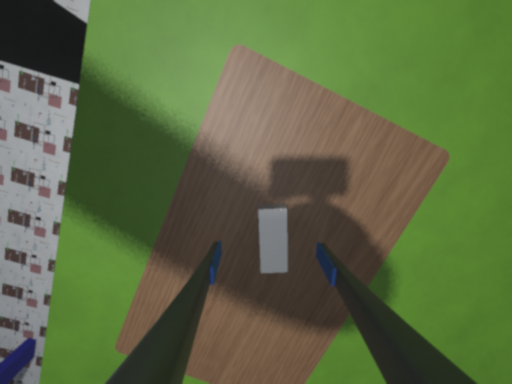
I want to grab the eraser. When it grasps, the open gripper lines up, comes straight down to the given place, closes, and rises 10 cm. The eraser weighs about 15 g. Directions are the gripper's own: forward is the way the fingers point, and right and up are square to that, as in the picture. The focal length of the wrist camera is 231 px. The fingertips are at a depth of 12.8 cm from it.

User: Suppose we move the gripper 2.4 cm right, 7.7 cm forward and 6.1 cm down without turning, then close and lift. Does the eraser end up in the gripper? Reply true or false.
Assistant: false

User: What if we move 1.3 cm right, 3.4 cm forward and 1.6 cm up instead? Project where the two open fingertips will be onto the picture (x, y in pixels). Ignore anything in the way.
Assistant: (246, 203) and (323, 204)

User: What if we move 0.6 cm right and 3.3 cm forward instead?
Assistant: (237, 225) and (312, 226)

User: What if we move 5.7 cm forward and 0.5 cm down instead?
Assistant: (231, 219) and (296, 220)

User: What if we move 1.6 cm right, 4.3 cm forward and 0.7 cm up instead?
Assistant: (251, 212) and (323, 213)
